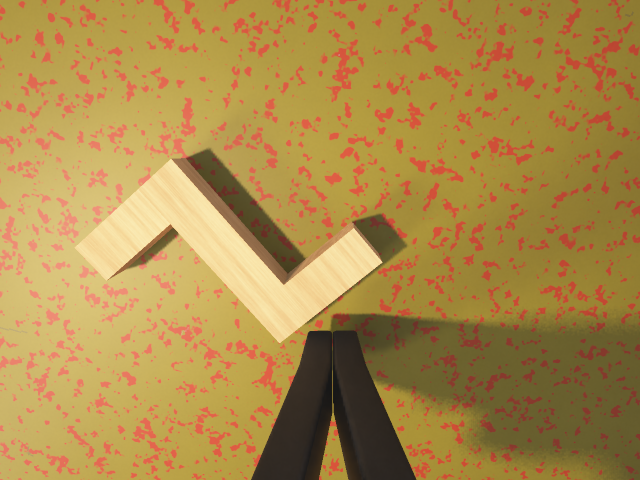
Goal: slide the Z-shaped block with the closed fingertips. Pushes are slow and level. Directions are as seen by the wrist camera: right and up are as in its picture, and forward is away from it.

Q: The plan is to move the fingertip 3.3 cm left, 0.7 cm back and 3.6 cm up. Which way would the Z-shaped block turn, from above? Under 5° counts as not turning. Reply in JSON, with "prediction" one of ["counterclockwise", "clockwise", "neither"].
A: {"prediction": "neither"}

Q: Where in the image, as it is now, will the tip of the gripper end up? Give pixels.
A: (237, 258)

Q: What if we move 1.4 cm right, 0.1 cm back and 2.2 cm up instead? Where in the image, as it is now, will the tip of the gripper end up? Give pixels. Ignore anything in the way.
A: (371, 295)

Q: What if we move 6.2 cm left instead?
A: (161, 356)
